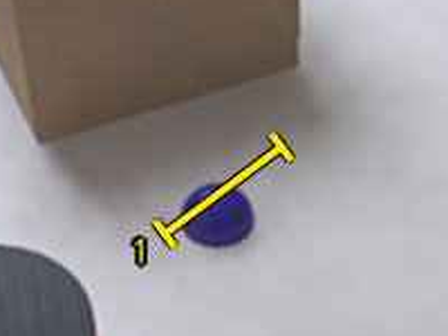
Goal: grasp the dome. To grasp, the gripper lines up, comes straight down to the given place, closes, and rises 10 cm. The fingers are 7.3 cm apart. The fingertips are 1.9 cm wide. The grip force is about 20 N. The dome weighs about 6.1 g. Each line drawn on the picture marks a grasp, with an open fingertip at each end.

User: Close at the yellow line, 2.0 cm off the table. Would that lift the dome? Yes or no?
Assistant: No
